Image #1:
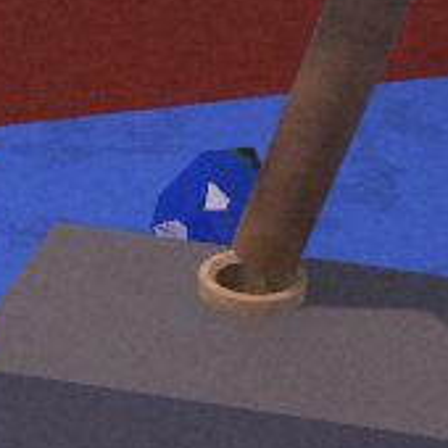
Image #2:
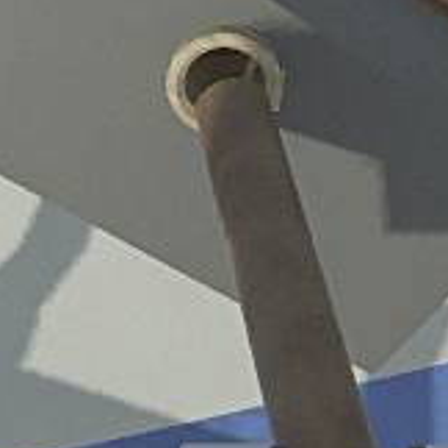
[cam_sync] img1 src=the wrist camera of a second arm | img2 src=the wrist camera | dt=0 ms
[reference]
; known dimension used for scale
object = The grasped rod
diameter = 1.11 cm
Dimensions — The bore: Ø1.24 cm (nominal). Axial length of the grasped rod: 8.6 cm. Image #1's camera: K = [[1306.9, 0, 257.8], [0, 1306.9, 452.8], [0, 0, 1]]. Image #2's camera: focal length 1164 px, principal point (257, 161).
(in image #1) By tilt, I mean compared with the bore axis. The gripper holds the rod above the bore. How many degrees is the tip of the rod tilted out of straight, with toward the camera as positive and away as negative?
-6°
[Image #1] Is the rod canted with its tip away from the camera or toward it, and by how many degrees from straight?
Tip away from the camera, 6°
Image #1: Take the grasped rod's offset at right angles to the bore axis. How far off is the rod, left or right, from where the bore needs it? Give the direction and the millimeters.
1.5 mm right
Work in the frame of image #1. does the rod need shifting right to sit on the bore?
no
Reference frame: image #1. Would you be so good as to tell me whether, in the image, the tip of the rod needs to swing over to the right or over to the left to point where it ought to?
It needs to swing 16° over to the right.
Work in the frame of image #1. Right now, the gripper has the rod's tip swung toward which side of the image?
Left
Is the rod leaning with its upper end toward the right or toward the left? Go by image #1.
Its upper end is leaning toward the right.
